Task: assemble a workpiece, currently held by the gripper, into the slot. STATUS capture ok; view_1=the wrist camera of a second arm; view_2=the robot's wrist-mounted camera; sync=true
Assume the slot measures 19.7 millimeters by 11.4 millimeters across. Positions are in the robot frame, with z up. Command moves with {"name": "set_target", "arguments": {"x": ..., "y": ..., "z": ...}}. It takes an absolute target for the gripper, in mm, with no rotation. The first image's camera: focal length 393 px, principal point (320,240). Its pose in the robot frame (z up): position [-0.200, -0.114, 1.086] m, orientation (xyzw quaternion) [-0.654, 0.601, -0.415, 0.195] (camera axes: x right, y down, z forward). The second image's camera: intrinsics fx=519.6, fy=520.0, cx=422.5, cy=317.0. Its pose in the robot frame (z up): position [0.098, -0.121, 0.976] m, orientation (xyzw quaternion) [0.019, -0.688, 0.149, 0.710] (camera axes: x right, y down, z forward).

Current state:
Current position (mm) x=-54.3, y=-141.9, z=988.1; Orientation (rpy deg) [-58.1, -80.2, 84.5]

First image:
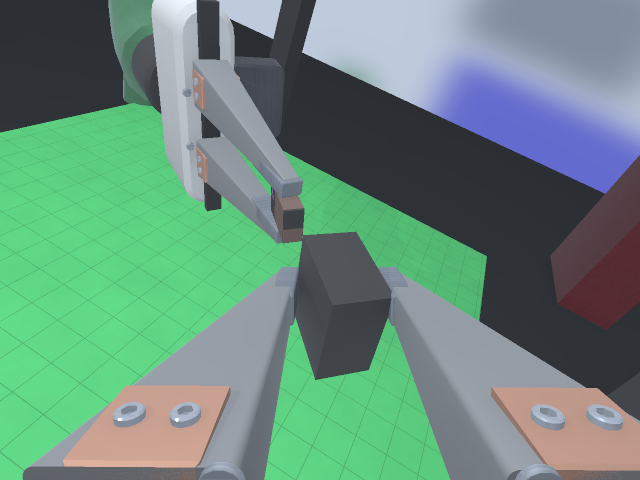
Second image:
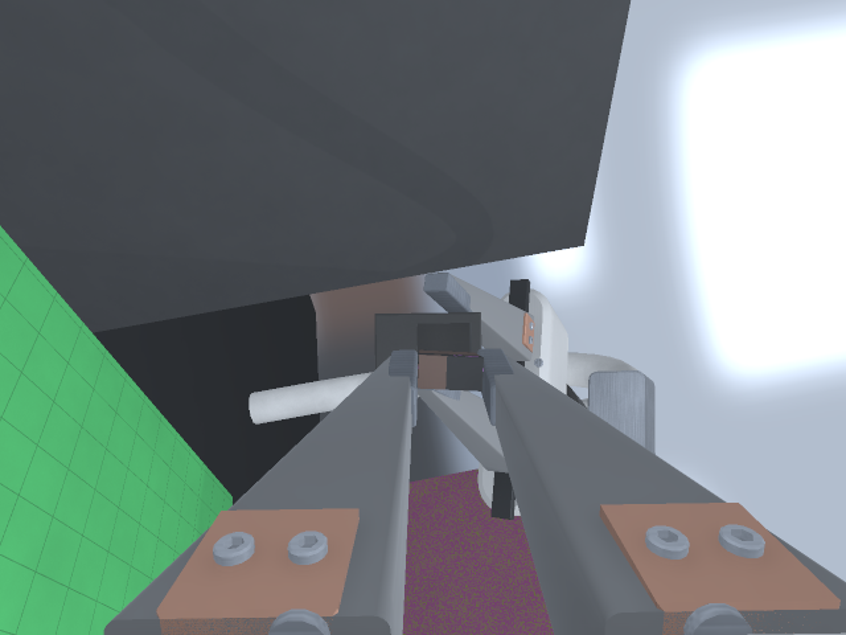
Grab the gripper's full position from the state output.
x=-54.3, y=-141.9, z=988.1
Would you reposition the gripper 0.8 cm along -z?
{"name": "set_target", "arguments": {"x": -54.3, "y": -141.9, "z": 980.1}}
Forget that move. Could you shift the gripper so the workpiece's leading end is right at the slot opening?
{"name": "set_target", "arguments": {"x": -75.0, "y": -154.2, "z": 990.9}}
